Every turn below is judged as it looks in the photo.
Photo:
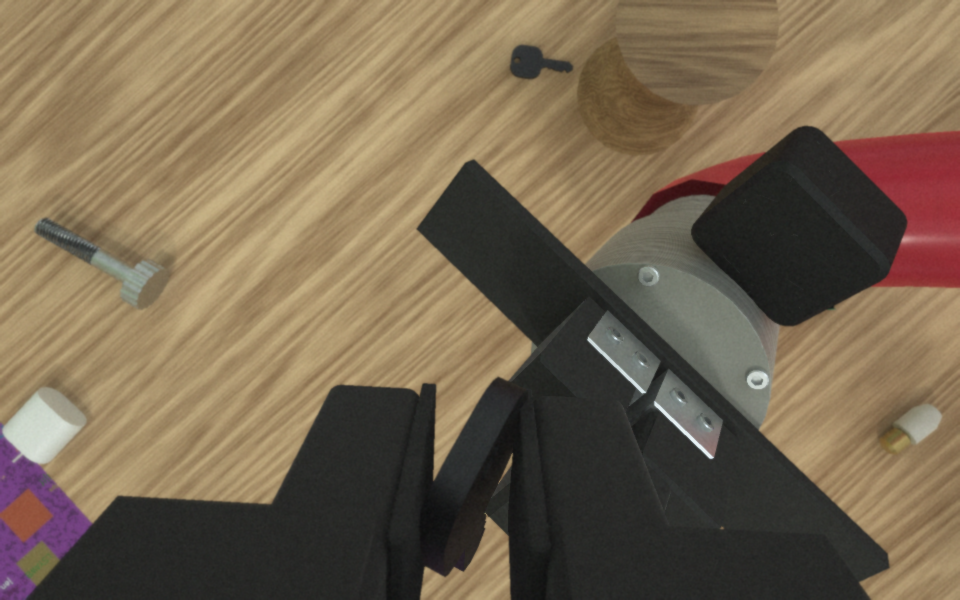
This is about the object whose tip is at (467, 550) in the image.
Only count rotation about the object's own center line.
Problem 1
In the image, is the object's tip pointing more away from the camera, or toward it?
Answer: away
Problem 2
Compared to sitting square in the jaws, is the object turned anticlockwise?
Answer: no
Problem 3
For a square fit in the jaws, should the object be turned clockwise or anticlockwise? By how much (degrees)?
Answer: 24° anticlockwise
